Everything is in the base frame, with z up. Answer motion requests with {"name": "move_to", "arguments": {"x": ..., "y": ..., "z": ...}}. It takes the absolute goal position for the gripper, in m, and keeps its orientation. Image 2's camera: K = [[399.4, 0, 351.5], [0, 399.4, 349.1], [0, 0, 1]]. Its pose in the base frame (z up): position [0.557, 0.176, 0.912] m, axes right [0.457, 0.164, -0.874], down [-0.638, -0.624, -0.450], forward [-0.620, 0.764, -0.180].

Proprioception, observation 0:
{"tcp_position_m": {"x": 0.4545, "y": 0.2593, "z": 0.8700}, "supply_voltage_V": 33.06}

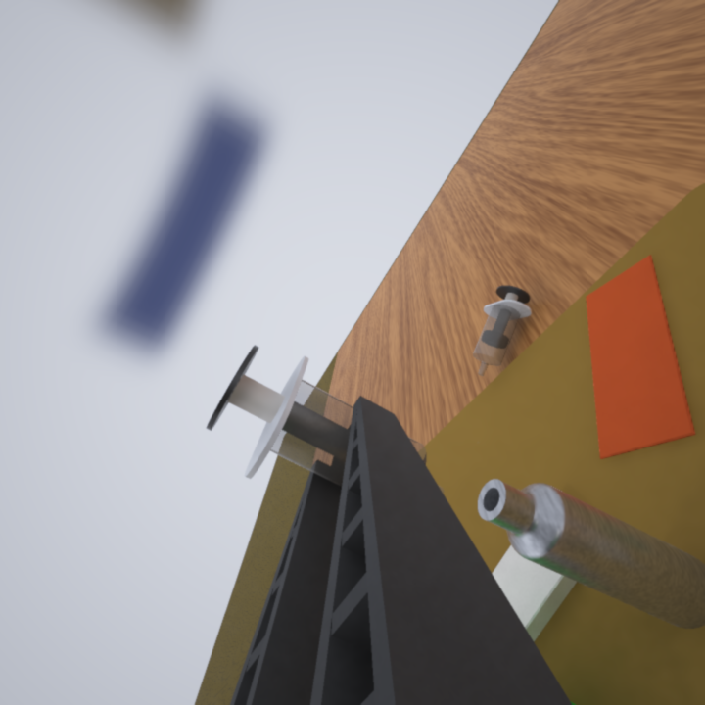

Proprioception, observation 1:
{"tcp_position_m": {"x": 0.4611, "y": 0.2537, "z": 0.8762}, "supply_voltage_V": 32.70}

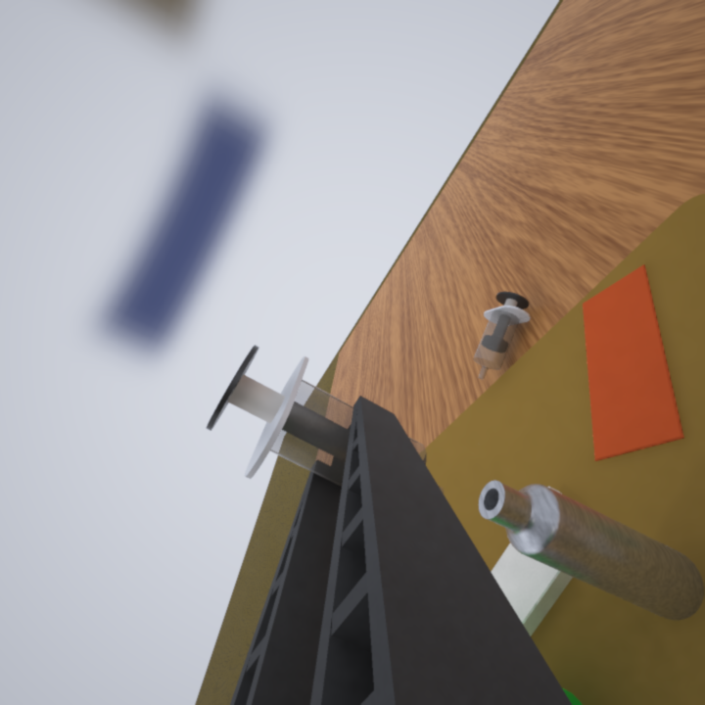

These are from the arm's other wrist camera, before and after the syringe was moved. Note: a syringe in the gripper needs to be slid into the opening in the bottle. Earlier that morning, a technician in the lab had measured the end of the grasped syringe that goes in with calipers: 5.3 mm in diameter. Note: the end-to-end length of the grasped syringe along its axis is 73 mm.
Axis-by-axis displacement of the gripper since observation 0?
{"x": 0.0066, "y": -0.0056, "z": 0.0062}

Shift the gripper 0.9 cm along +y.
{"name": "move_to", "arguments": {"x": 0.4611, "y": 0.2627, "z": 0.8762}}
